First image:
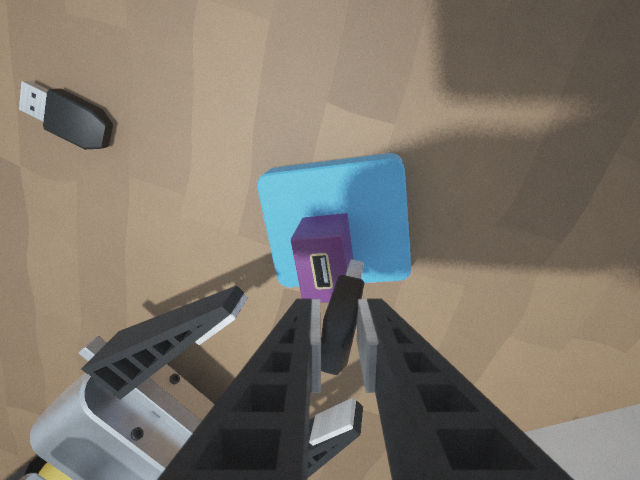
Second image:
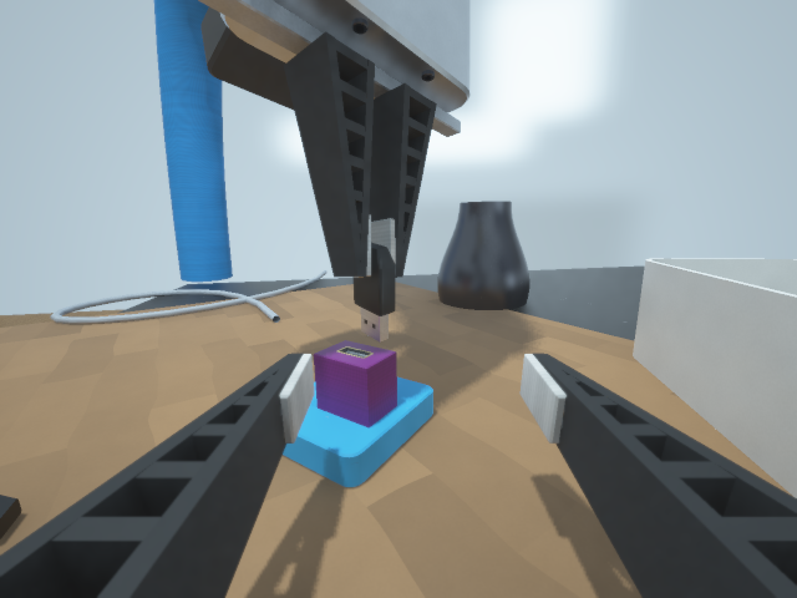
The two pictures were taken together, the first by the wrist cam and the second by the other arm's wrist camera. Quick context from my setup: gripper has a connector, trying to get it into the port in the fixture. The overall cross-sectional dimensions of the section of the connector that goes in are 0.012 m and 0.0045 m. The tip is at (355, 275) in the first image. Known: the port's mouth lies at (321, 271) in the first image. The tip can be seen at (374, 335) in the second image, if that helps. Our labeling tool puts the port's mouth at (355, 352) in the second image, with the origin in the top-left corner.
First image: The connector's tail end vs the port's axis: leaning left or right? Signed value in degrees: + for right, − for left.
-4.7
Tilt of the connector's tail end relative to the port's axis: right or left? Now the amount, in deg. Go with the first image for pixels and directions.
4.7° left
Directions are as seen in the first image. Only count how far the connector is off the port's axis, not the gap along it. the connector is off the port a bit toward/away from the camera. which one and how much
toward, 3 mm
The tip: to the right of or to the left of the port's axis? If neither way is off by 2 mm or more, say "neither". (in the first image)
right
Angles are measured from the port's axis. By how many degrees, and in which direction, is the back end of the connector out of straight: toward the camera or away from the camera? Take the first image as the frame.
8.6°, away from the camera
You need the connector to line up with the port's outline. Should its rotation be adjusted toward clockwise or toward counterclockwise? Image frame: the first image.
It should be adjusted toward counterclockwise.
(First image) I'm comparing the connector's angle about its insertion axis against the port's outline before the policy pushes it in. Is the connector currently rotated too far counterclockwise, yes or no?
No.
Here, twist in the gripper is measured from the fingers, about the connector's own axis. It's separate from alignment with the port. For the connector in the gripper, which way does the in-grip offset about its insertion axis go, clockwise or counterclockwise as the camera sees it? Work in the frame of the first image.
clockwise
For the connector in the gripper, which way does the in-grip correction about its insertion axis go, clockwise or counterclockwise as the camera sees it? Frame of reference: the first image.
counterclockwise
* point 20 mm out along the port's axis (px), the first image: (311, 303)
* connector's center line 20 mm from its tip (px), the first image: (343, 315)
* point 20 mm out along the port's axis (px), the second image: (352, 299)
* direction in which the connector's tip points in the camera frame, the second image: [-0.01, 0.93, 0.38]
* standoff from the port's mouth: 0.003 m
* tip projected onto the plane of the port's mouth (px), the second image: (374, 343)
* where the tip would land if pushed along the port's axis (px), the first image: (355, 270)
